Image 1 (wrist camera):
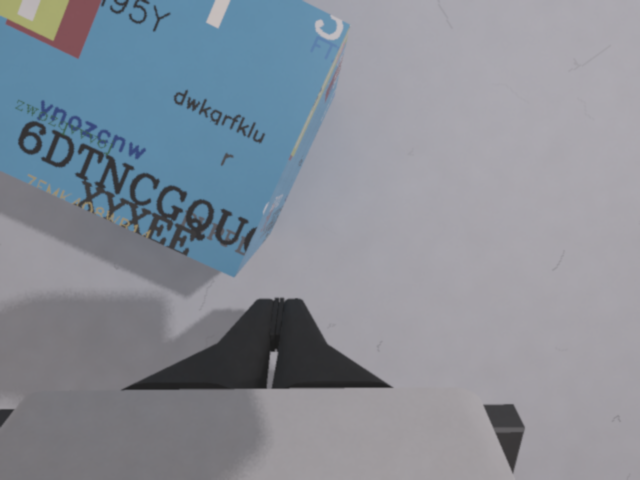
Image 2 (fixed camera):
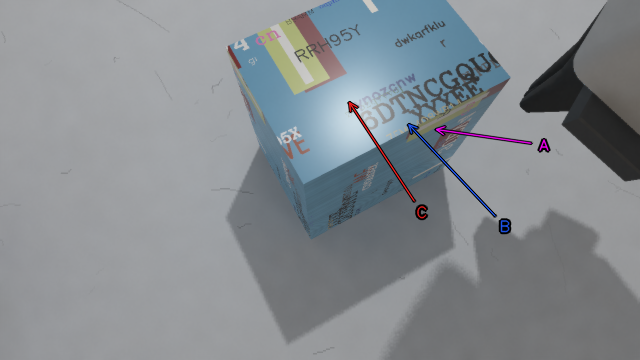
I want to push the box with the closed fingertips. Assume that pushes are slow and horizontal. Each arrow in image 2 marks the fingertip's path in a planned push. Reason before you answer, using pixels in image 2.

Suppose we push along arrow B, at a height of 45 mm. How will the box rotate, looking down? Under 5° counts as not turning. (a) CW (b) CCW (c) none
Center of mass: (356, 119)
Path: (495, 215) to (408, 124)
Looking along the push, its line passes 18 mm right of the center of mass.
Pushing on the right turns it counterclockwise.
Answer: b
